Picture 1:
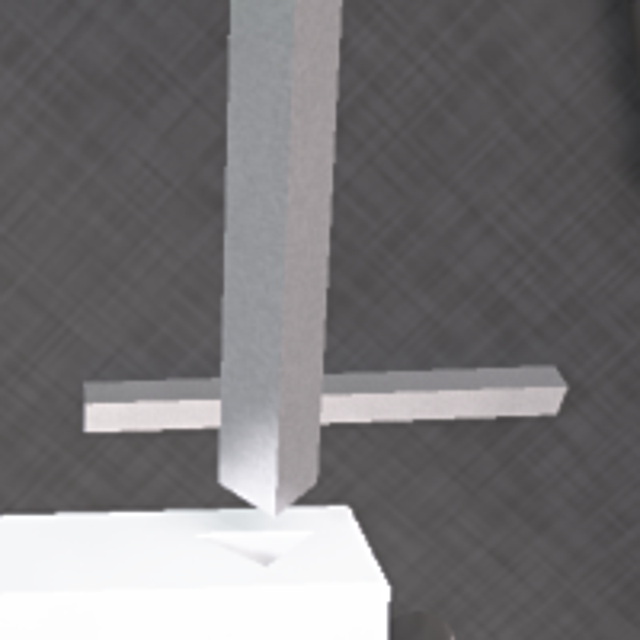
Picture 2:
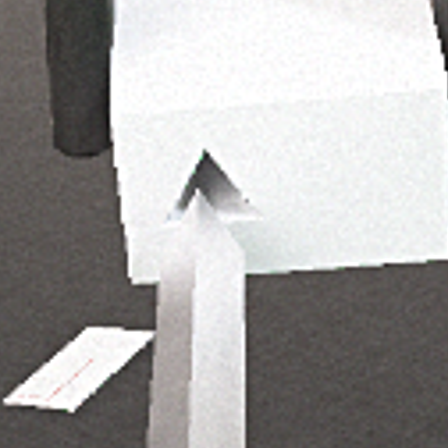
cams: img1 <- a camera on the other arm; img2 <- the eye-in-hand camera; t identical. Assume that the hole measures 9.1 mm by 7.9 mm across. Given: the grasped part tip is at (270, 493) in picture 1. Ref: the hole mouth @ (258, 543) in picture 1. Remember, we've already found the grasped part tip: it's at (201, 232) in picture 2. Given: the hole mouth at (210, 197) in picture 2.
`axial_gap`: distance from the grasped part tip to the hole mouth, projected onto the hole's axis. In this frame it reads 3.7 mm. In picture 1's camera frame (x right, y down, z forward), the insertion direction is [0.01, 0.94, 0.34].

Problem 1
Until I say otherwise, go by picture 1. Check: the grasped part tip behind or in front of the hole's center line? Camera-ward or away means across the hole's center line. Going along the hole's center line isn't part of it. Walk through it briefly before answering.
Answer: Picture 1: tip at (270, 493), hole at (258, 543)
Picture 2: tip at (201, 232), hole at (210, 197)
Let g be the gap along the axis, d the offset away from picture 1's camera, and s the offset to the right in picture 1
s ≈ 0.9 mm
In picture 1 it looks 4.1 mm out along the axis: 0.95 g + 0.32 d = 4.1
In picture 2 it looks 3.4 mm out along the axis: 0.52 g + 0.86 d - 0.04 s = 3.4
Solving: g = 3.7 mm, d = 1.7 mm
Answer: Behind

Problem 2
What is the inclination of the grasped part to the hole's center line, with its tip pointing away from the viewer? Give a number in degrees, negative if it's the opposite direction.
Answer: 7

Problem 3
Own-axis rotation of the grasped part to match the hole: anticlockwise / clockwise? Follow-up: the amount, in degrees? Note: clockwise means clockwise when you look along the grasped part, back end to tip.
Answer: Anticlockwise, 2°

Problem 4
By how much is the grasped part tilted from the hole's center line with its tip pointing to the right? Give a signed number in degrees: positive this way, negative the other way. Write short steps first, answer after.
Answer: Tip at (270, 493)
30 mm back along its center line: (284, 123)
If it were straight, that would be at (272, 116)
The difference has a component of 11.4 px to the right
At about 13.35 px/mm, that's 11.4 / 13.35 = 0.9 mm
Its back end leans asin(0.9 / 30) = 2° that way, so its tip points to the left
Answer: -2
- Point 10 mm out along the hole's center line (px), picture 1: (259, 424)
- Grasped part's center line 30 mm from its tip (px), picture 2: (195, 384)
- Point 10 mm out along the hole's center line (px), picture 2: (211, 252)
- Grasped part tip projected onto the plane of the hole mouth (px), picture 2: (200, 212)
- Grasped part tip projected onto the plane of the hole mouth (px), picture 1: (269, 536)
